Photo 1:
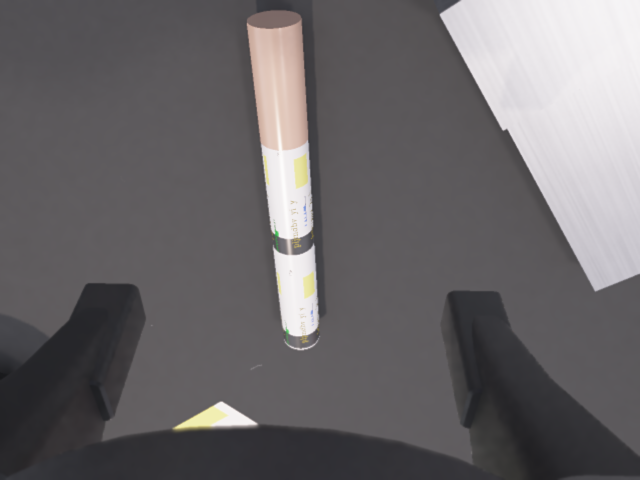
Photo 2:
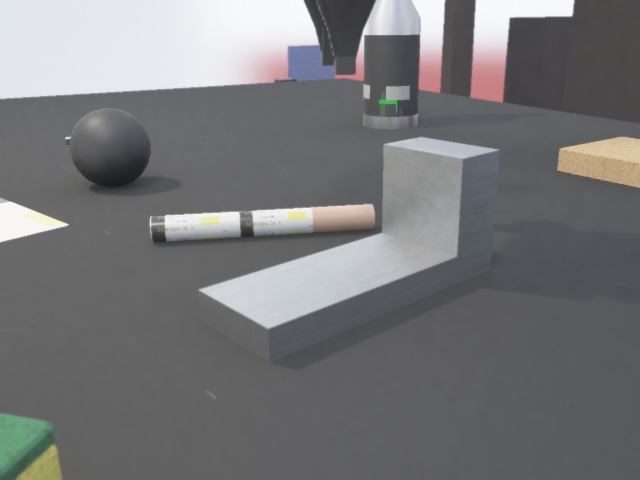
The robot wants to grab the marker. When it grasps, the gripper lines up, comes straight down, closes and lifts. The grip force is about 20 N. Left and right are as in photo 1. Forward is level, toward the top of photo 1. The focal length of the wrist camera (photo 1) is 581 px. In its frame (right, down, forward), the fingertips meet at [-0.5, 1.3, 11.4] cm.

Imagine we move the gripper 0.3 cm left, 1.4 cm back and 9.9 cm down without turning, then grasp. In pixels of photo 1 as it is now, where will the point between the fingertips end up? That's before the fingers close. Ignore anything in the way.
[298, 126]

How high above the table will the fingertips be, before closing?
0.3 cm

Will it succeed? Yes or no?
Yes

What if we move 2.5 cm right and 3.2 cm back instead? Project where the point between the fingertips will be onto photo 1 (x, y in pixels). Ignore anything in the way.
[405, 404]

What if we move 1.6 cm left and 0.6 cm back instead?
[216, 325]

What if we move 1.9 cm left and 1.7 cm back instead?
[208, 361]

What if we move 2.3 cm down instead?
[298, 231]
